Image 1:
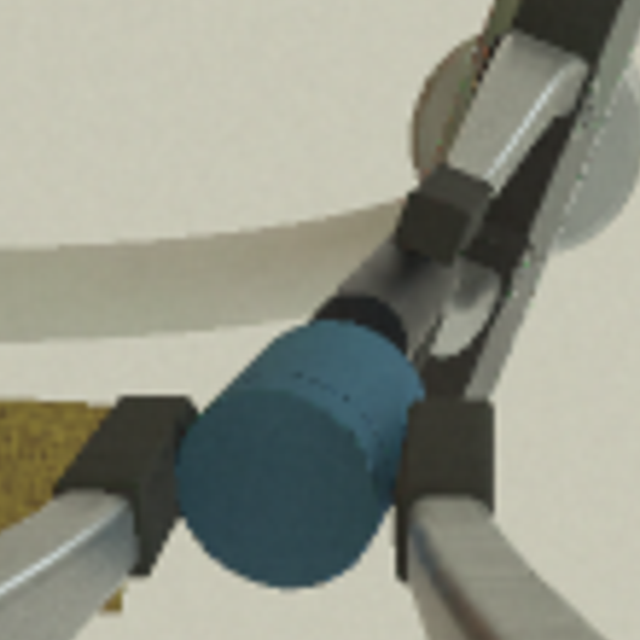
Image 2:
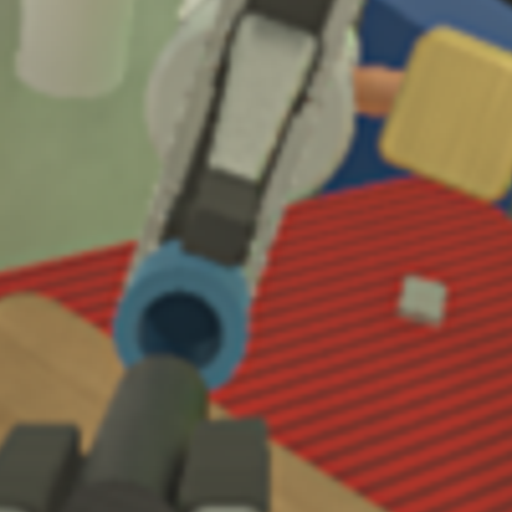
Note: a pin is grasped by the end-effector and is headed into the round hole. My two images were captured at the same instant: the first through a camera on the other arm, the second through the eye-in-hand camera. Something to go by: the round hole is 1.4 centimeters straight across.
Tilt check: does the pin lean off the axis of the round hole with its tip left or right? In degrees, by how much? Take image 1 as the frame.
1° right
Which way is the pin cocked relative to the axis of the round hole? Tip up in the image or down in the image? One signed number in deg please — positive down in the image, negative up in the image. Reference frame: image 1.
-1
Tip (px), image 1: (356, 344)
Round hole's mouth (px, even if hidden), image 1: (335, 411)
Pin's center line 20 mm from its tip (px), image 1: (388, 305)
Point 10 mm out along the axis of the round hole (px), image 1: (356, 383)
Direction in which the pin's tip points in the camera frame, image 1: [-0.12, 0.20, -0.97]
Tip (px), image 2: (162, 401)
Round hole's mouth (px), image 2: (179, 333)
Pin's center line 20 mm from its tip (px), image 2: (146, 452)
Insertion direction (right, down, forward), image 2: [-0.03, -0.24, 0.97]
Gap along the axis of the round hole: 24.3 mm
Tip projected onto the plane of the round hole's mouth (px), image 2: (175, 354)
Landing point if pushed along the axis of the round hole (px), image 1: (305, 406)
